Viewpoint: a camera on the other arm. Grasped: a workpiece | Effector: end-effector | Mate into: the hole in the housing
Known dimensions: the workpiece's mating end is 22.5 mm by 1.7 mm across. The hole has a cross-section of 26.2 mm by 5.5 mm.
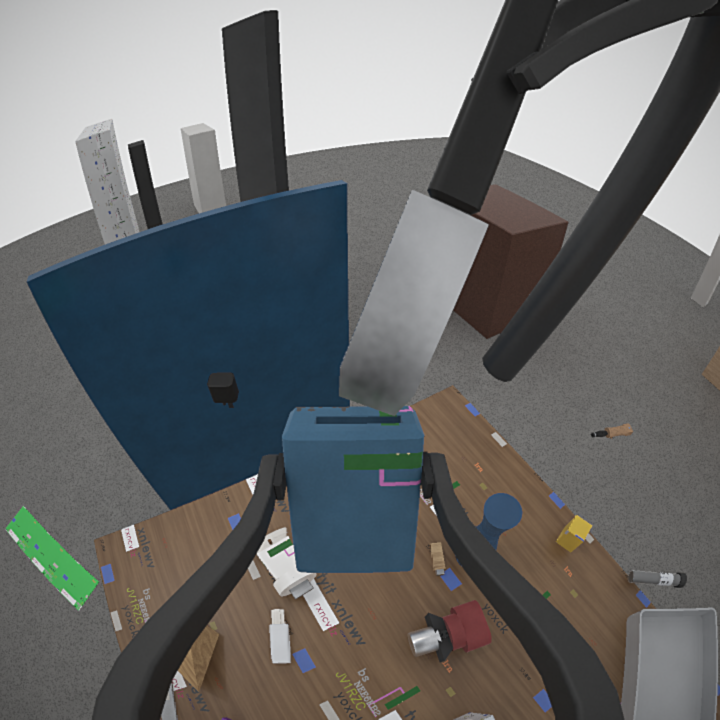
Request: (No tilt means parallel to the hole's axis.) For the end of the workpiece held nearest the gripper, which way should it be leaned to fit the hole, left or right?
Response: left
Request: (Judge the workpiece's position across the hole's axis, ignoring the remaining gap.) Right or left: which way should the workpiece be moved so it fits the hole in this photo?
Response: left
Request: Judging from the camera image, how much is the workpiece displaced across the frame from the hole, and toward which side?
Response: 2.4 mm toward the right
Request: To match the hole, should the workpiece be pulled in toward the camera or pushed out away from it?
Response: Pushed out
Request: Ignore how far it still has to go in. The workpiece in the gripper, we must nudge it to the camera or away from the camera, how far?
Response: Away from the camera, 4.9 mm.
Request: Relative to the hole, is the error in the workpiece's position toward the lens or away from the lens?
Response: Toward the lens
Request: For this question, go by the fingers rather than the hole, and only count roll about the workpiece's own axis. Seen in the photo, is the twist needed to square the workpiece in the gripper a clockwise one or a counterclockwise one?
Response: It's a counterclockwise twist.
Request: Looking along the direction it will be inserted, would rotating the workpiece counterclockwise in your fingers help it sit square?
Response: Yes
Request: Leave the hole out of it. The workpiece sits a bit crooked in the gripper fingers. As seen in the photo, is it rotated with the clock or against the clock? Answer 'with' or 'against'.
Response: with
